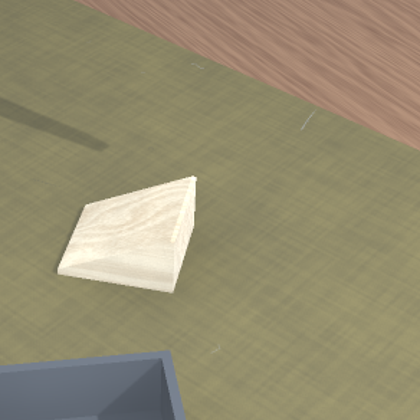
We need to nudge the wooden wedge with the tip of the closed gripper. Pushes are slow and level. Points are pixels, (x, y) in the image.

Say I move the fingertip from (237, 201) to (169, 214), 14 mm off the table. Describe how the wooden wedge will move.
It slides, and turns counterclockwise by about 15° (seen from above).
